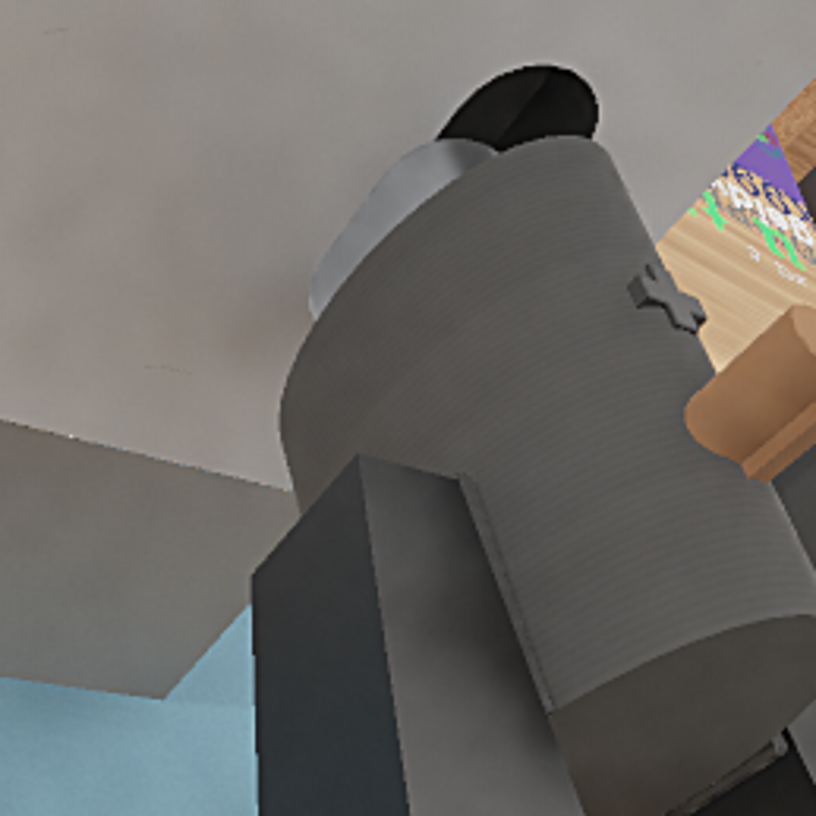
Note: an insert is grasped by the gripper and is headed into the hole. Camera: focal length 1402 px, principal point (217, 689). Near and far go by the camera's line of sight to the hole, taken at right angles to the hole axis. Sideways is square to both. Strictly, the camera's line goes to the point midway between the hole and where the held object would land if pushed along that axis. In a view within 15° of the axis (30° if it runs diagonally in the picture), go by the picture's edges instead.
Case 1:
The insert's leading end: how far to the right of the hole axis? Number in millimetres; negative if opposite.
-6.6

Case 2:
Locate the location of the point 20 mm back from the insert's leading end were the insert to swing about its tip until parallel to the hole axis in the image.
(476, 434)

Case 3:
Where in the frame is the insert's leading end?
(405, 238)

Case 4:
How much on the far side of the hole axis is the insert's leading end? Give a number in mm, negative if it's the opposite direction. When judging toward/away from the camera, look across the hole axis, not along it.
+1.6

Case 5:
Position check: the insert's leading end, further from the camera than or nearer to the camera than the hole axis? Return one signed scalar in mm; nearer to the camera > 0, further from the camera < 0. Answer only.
-1.6

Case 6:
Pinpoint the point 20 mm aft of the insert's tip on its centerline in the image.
(476, 434)

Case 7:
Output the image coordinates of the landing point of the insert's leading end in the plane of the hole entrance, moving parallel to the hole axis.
(405, 236)

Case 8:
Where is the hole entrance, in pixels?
(481, 183)

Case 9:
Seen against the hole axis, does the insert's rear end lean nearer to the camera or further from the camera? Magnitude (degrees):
0 deg

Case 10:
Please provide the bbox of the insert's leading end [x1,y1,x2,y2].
[311, 139, 504, 325]

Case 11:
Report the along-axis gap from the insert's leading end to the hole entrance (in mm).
0.1

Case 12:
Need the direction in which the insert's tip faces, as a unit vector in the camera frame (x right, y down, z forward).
[-0.17, -0.84, 0.51]

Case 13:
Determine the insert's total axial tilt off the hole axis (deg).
0
